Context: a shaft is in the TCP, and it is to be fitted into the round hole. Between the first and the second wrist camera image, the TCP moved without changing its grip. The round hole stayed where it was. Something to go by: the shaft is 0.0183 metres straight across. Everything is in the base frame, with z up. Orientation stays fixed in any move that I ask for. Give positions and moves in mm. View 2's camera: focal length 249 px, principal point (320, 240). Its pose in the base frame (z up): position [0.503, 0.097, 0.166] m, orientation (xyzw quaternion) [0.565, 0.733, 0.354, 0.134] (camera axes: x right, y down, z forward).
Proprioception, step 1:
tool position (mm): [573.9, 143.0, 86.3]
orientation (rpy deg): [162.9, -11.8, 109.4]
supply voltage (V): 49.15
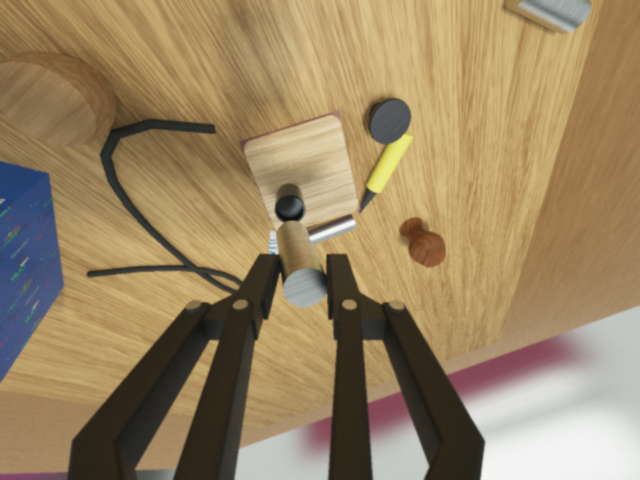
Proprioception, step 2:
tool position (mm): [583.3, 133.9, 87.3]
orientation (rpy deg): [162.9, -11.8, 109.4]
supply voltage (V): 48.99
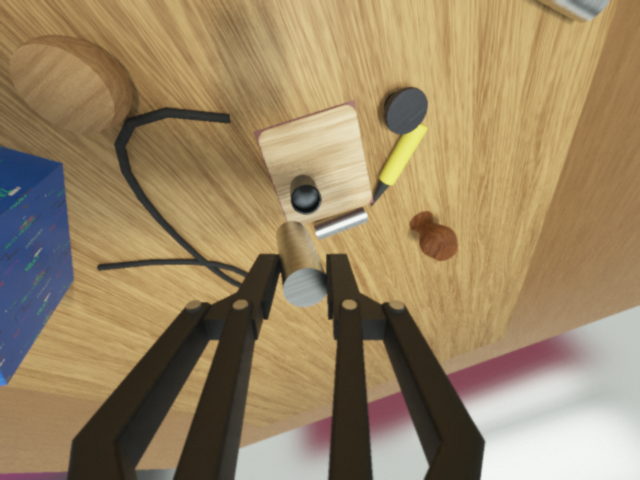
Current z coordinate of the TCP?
87.3
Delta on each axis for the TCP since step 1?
[9.4, -9.1, 1.0]
